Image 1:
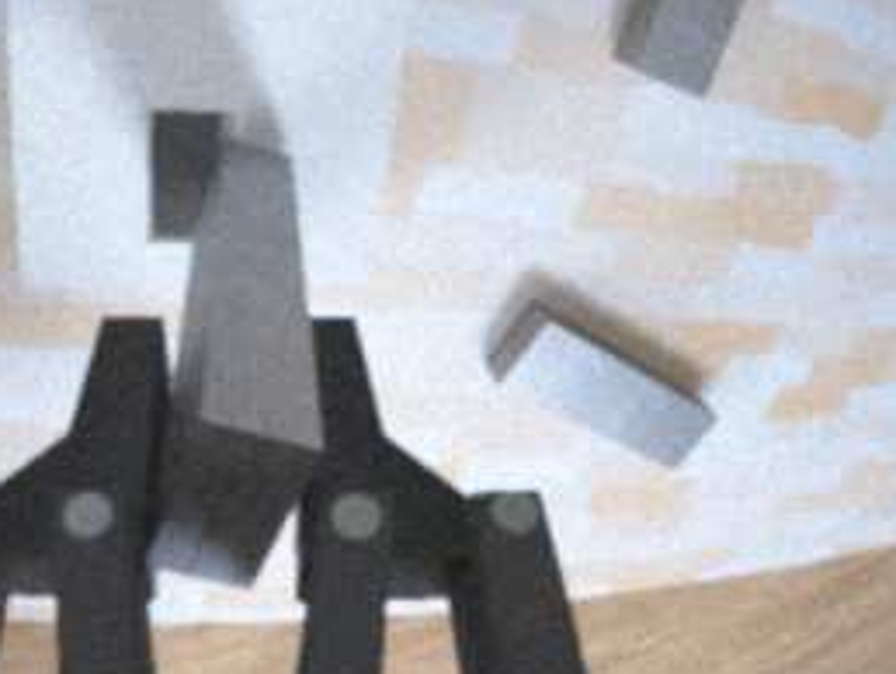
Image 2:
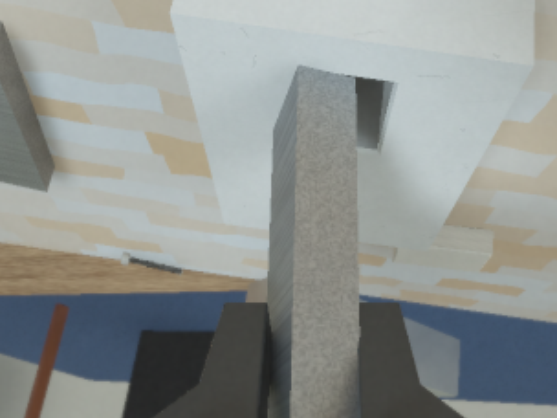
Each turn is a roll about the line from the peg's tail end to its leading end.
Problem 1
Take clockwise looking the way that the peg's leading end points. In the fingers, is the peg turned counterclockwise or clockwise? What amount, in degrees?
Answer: Clockwise, 18°

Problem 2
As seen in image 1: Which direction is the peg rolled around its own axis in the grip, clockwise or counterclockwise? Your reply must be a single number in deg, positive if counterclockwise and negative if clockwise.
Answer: -18

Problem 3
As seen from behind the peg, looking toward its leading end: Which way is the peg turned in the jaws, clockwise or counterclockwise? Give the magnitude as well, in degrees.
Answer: Clockwise, 18°

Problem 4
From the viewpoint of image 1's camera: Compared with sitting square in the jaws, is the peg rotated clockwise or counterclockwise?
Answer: Clockwise
